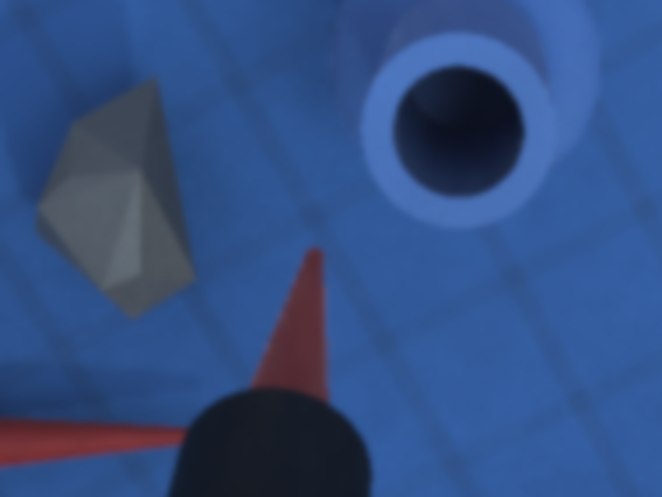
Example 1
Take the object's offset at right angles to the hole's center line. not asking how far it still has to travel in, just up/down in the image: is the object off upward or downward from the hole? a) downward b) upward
a
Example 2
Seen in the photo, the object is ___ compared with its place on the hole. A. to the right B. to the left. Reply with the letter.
B
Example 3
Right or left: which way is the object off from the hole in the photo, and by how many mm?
Left, 12.8 mm
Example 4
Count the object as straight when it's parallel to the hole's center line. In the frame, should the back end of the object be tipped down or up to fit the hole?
up
